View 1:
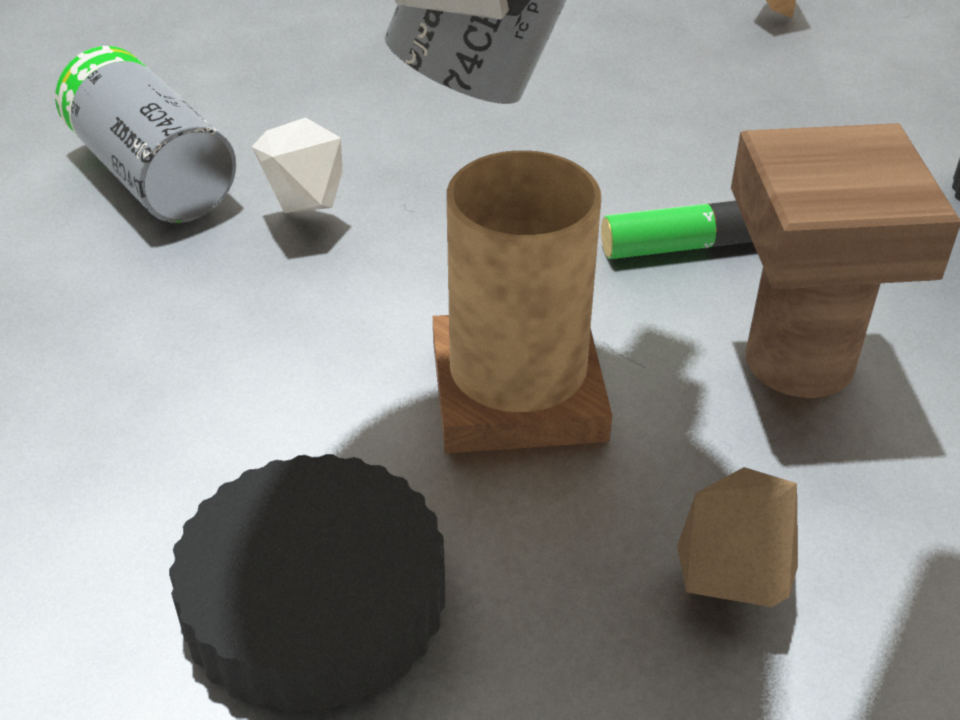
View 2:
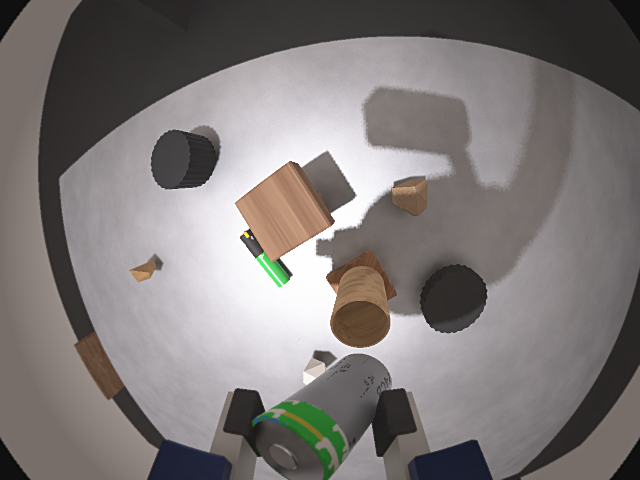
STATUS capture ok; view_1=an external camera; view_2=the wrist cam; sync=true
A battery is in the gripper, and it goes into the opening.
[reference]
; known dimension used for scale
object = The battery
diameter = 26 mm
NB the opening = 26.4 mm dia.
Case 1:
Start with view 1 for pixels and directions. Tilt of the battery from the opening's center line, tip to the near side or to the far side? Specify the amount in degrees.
14° to the near side
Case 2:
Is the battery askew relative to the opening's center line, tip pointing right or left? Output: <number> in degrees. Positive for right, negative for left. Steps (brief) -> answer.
Tip at (452, 68)
10 mm back along its center line: (475, 15)
If it were straight, that would be at (452, 15)
The difference has a component of 23.4 px right
At about 5.87 px/mm, that's 23.4 / 5.87 = 4.0 mm
Its back end leans asin(4.0 / 10) = 24° that way, so its tip points left
Final answer: -24
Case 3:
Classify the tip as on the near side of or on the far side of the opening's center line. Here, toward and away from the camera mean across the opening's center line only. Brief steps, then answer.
View 1: tip at (452, 68), opening at (523, 192)
View 2: tip at (362, 380), opening at (360, 325)
Let g be the gap along the axis, d the offset away from view 1's camera, and s the offset to the right in view 1
s ≈ -13.0 mm
In view 1 it looks 21.1 mm out along the axis: 0.82 g + 0.57 d + 0.02 s = 21.1
In view 2 it looks 2.2 mm across the axis (right is positive): -0.91 d - 0.42 s = 2.2
Solving: g = 23.6 mm, d = 3.6 mm
Final answer: far side
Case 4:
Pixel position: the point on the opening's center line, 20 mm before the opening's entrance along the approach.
(526, 97)
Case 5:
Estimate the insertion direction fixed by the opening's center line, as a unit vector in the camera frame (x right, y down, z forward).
[0.00, 0.73, 0.68]
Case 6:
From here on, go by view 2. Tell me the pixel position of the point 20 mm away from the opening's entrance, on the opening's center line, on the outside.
(358, 352)
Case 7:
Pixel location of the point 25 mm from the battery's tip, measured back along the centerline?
(332, 411)
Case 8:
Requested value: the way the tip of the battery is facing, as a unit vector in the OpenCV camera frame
[0.53, 0.06, 0.85]
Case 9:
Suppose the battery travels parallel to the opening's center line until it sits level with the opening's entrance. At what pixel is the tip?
(363, 346)
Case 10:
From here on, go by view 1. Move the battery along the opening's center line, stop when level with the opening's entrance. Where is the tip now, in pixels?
(454, 180)
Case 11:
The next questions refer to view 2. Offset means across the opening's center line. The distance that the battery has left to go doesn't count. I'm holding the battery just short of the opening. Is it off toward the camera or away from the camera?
It's off away from the camera.
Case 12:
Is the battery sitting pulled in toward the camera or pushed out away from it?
Pushed out away from the camera, 13.3 mm.
